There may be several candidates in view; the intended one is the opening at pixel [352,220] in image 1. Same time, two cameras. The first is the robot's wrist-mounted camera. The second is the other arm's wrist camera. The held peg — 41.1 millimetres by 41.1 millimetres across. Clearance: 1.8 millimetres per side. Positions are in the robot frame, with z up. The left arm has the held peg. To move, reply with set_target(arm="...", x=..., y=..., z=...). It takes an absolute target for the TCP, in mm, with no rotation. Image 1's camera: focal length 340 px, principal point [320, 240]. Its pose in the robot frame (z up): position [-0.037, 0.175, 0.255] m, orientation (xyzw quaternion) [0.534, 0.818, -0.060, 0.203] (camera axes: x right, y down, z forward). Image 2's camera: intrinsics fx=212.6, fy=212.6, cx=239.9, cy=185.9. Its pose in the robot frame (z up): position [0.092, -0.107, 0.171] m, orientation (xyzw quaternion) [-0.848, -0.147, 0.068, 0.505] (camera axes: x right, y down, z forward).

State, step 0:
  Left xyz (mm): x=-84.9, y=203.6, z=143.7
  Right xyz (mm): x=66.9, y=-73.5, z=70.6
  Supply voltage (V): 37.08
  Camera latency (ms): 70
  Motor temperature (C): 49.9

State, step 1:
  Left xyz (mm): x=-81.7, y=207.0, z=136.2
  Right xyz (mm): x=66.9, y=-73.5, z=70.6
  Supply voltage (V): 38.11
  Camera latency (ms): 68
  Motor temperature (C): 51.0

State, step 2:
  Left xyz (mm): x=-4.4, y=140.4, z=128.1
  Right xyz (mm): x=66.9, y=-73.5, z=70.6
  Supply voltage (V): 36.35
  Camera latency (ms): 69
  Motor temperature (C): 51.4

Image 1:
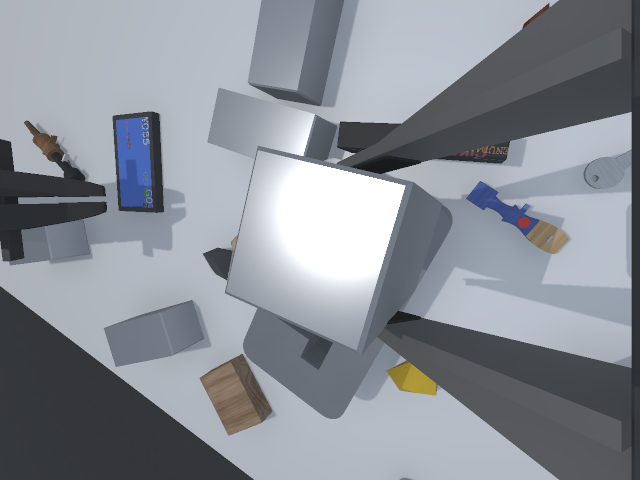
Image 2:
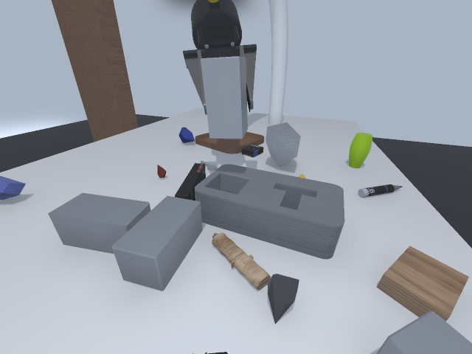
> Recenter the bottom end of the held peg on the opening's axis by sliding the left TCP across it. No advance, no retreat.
set_target(arm="left", x=5.9, y=108.6, z=128.1)

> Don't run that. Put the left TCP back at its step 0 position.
set_target(arm="left", x=-84.9, y=203.6, z=143.7)
